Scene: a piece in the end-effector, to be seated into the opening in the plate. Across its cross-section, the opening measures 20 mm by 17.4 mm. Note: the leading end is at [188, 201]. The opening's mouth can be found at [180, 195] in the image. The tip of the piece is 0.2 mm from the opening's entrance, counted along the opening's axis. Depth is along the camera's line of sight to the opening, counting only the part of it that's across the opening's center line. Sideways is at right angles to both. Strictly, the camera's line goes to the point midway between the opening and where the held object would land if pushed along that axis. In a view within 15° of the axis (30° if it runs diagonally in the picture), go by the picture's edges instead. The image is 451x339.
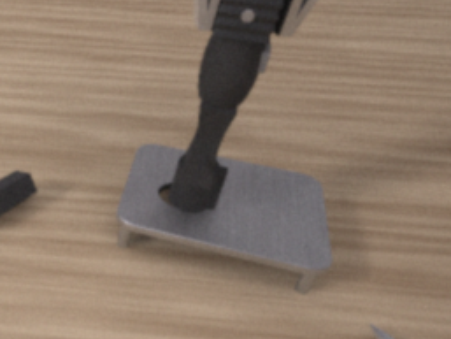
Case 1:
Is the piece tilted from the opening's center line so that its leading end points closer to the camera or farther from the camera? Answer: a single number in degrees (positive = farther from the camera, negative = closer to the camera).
0
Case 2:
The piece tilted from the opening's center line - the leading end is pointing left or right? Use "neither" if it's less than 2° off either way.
neither
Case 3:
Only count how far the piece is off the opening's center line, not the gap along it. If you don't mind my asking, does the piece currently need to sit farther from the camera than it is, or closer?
farther
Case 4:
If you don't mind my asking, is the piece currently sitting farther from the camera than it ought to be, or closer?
closer
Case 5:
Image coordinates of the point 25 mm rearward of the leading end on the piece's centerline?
[204, 149]
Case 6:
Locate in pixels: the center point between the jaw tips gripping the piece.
[241, 29]
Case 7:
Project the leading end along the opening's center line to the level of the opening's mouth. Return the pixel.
[187, 201]
